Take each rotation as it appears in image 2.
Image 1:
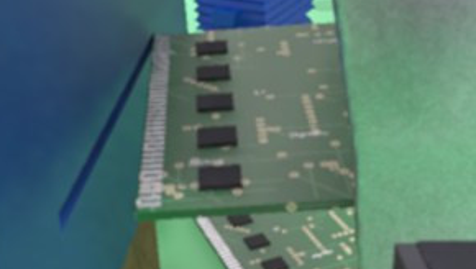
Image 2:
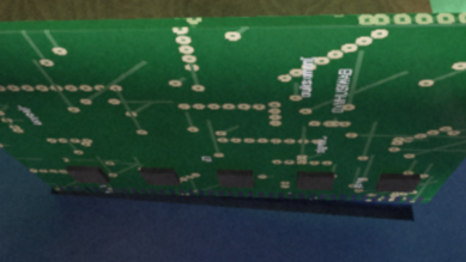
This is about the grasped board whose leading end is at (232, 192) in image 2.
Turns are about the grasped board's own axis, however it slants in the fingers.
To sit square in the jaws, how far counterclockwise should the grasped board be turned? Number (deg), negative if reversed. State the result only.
3.5
